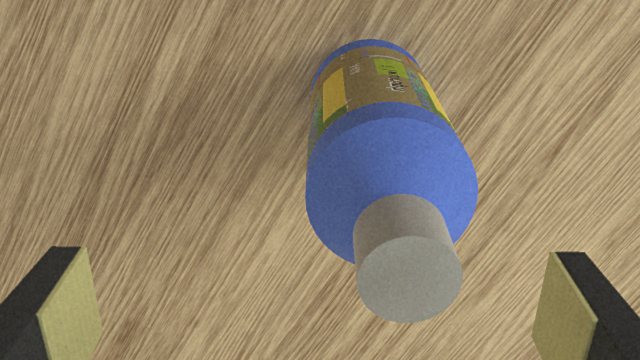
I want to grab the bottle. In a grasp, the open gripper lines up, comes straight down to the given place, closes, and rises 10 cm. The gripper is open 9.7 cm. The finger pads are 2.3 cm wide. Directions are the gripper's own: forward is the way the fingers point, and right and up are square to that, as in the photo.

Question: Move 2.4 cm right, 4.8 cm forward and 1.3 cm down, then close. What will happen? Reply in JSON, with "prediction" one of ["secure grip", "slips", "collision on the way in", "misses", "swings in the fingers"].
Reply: {"prediction": "secure grip"}

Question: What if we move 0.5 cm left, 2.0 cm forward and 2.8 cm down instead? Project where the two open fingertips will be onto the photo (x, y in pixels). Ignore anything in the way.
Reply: (117, 330) and (476, 333)

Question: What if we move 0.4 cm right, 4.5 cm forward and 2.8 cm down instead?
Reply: (173, 275) and (488, 278)

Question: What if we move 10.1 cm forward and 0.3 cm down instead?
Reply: (189, 131) and (449, 134)

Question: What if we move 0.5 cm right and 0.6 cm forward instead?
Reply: (125, 275) and (552, 279)
